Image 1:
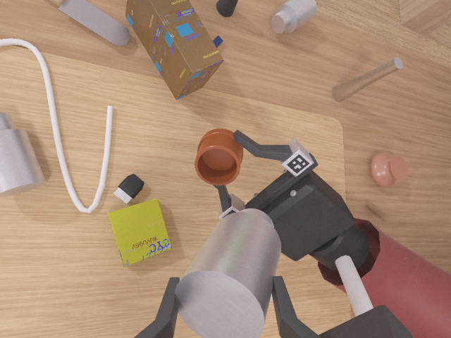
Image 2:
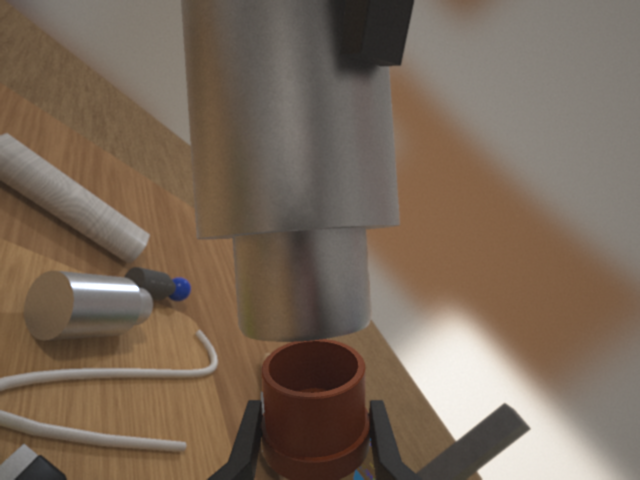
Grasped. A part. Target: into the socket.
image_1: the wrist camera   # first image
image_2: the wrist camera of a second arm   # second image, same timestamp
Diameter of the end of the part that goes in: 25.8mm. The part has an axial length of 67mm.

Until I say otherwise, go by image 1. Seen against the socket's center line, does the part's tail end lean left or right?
Left
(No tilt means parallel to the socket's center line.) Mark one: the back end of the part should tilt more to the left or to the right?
right
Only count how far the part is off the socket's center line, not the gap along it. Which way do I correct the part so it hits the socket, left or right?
left
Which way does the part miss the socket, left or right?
right
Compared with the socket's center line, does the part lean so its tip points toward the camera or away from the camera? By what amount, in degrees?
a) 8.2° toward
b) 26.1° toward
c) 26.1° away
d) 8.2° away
d
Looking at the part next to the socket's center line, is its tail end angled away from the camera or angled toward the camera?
Toward
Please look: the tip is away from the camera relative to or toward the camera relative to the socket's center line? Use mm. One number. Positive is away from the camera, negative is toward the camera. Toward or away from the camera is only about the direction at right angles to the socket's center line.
21.7
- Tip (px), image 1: (253, 226)
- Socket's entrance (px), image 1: (217, 166)
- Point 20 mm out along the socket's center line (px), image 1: (213, 182)
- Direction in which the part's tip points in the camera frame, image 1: [0.31, -0.33, 0.89]
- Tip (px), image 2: (306, 325)
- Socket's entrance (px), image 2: (313, 364)
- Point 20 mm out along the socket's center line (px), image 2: (311, 302)
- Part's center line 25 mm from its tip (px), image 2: (297, 197)
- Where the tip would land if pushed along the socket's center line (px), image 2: (311, 456)
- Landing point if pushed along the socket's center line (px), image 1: (253, 197)
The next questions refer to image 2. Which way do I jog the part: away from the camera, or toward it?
away
